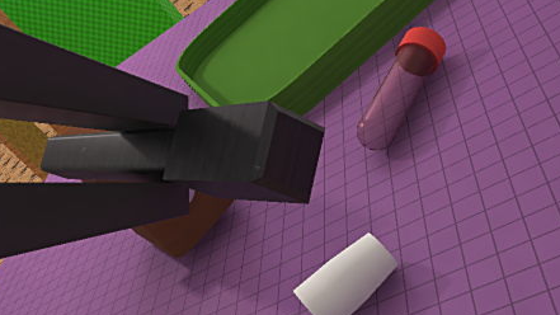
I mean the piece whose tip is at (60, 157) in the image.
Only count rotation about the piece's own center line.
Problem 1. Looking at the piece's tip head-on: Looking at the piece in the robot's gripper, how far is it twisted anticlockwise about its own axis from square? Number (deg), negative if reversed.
16
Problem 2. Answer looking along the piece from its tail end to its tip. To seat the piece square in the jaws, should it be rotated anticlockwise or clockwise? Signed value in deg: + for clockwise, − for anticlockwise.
-16
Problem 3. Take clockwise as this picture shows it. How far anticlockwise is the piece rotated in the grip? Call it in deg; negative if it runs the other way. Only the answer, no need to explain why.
-16
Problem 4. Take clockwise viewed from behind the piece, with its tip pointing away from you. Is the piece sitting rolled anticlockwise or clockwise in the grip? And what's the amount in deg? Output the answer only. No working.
16° clockwise
